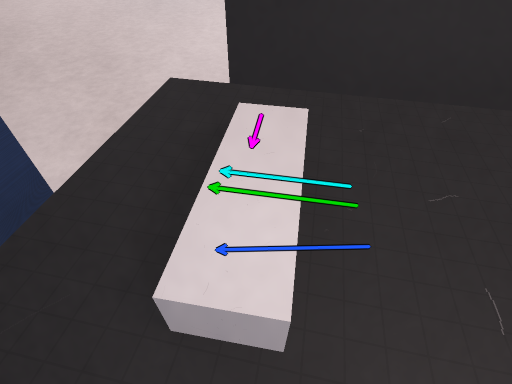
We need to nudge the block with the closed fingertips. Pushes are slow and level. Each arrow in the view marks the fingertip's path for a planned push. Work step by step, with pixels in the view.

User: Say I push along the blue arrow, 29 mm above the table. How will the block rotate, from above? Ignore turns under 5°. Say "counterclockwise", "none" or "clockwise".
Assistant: Center of mass: (255, 194)
Path: (368, 246) to (217, 249)
Looking along the push, its line passes 50 mm left of the center of mass.
Pushing on the left turns it clockwise.
Answer: clockwise
